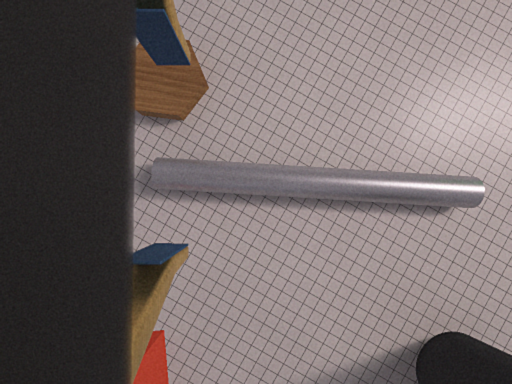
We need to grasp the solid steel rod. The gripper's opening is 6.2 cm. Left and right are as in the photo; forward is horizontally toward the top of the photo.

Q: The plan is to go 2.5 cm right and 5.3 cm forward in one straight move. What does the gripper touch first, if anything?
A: Nothing
